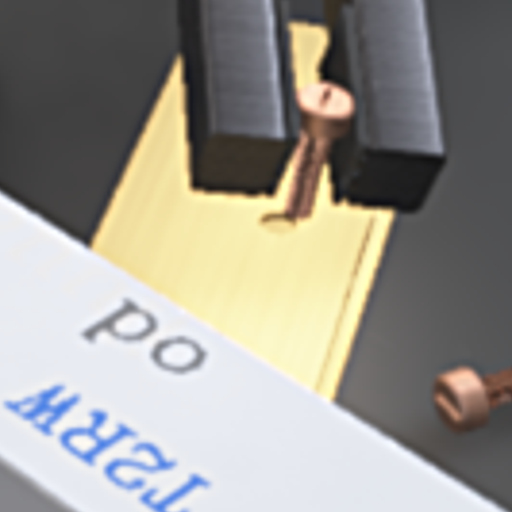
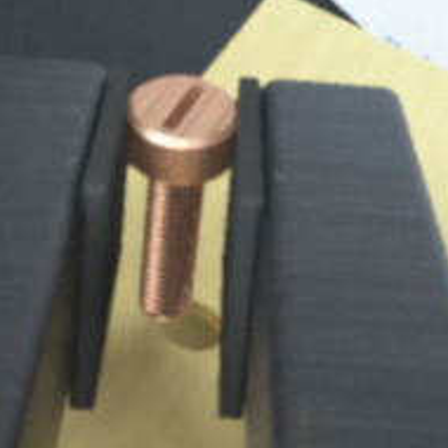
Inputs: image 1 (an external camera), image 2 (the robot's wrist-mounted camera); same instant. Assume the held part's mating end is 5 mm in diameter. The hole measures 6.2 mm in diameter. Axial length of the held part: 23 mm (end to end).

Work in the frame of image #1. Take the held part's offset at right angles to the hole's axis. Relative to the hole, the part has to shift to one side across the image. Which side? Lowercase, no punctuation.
left
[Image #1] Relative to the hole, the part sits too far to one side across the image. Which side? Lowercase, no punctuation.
right
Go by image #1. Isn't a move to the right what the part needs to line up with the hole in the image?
No
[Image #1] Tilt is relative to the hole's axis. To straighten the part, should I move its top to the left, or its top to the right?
Top to the left
